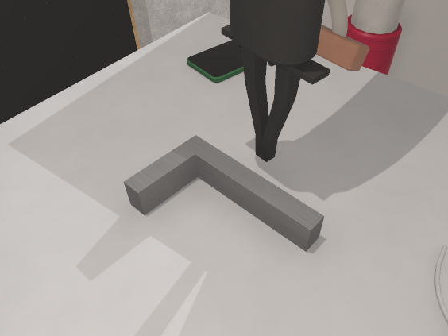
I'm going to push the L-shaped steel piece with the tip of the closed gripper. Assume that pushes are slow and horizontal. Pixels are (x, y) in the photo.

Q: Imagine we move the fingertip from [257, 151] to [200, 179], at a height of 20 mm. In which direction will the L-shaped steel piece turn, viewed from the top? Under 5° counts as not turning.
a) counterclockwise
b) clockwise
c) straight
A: a
